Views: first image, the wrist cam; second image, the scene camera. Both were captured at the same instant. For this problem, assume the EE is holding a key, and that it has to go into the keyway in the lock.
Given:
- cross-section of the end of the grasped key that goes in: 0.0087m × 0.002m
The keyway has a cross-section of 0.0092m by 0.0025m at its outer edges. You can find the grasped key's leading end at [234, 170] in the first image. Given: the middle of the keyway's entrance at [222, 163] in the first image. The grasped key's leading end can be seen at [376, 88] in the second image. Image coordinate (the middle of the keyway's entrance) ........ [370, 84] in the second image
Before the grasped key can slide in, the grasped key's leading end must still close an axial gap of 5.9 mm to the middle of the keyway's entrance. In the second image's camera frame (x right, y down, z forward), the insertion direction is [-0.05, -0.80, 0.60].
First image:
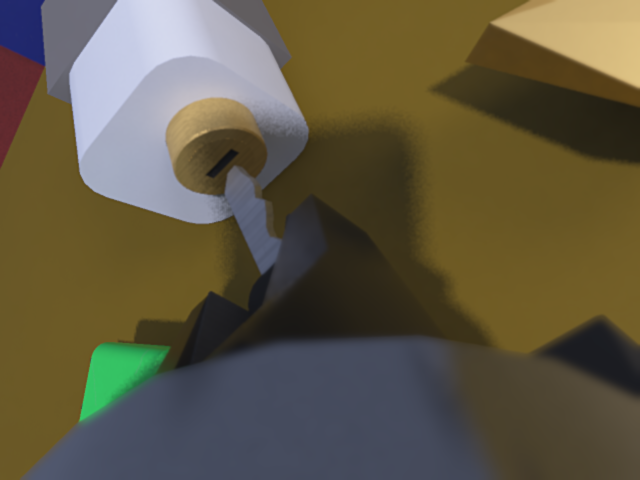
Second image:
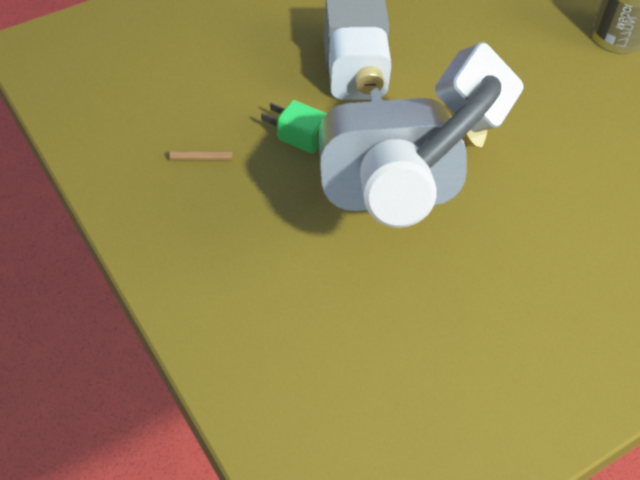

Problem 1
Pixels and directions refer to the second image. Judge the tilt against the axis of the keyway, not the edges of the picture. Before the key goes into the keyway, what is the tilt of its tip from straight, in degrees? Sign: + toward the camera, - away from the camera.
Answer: +7.3°
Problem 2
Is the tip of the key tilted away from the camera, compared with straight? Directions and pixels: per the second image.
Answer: No
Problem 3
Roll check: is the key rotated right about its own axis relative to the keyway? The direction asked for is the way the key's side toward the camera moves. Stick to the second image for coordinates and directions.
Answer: No
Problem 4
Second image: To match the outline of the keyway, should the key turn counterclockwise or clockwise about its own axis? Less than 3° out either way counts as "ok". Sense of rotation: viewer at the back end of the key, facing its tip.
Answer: Clockwise
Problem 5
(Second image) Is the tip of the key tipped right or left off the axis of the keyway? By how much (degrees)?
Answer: 0.0°
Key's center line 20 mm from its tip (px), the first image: [271, 246]
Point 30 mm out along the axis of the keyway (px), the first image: [259, 275]
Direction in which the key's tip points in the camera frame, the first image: [-0.43, -0.79, 0.43]
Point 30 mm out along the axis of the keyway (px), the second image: [374, 113]
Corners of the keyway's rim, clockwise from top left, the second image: [364, 83], [376, 83], [376, 85], [364, 86]
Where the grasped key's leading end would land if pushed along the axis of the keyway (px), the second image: [375, 83]
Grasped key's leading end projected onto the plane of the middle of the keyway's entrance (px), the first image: [228, 151]
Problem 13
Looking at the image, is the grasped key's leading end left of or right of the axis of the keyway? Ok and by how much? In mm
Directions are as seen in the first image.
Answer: Right, 2 mm
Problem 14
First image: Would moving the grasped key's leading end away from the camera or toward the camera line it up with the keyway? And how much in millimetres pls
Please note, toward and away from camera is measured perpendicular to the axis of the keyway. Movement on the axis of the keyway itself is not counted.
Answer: Away, 3 mm
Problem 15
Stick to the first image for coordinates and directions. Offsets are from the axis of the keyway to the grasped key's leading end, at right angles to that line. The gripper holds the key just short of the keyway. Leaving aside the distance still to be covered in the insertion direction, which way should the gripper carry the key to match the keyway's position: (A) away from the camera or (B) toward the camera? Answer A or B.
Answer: A
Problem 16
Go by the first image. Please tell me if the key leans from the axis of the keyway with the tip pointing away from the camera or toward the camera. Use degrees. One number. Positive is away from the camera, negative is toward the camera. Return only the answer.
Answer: -4.9
